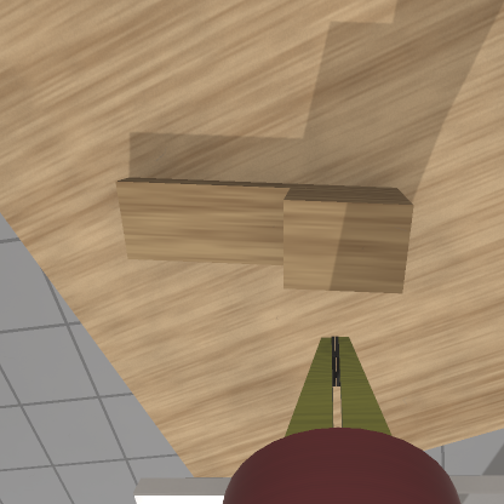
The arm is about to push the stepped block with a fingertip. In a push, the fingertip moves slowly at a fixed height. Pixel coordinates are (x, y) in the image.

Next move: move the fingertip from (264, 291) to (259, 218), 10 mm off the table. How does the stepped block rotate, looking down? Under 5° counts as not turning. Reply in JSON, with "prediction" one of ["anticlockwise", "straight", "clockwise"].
{"prediction": "clockwise"}
